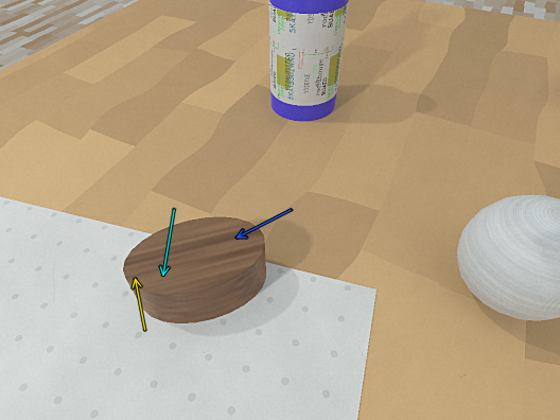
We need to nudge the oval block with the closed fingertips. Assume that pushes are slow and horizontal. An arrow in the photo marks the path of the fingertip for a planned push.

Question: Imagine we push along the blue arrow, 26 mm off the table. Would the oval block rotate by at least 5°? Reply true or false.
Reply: false
